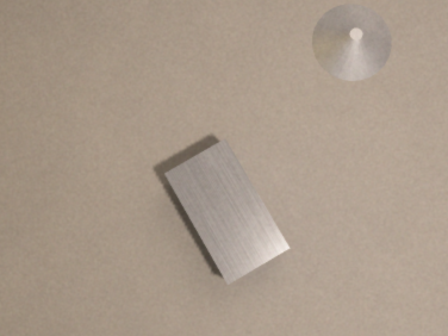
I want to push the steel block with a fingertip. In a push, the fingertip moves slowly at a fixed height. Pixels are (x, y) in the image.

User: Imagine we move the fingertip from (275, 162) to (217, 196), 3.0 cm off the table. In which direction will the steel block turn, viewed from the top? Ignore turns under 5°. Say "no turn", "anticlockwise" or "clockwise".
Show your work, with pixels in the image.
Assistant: In the image, it goes mostly left.
The center of mass is at (227, 211).
The push's line passes above the center of mass.
Pushing left, above the center of mass, turns it counterclockwise.
Answer: anticlockwise
